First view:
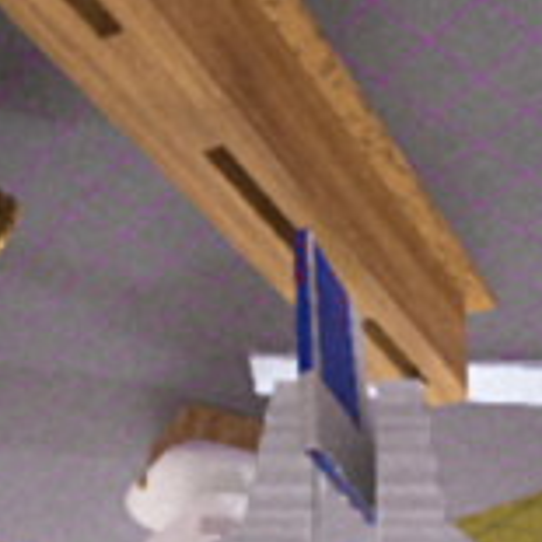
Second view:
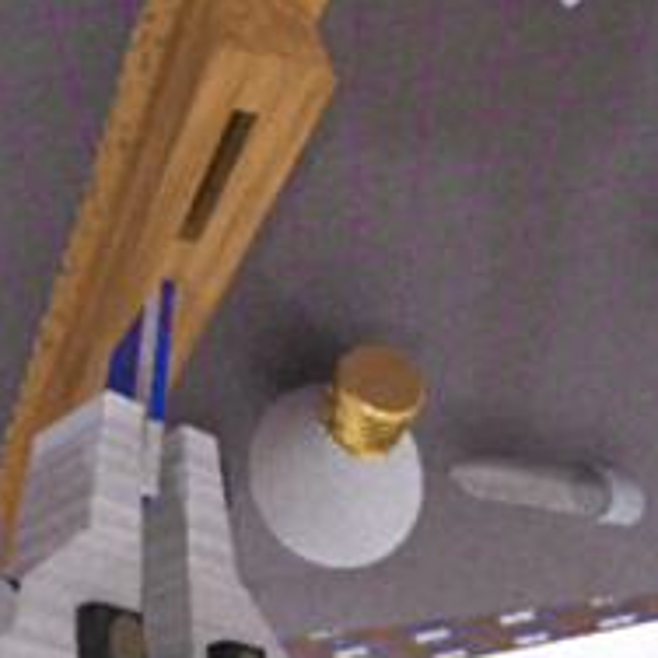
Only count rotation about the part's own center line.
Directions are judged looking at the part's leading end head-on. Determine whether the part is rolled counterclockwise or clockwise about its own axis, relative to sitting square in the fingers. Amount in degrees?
18.6 degrees clockwise

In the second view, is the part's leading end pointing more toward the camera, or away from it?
away
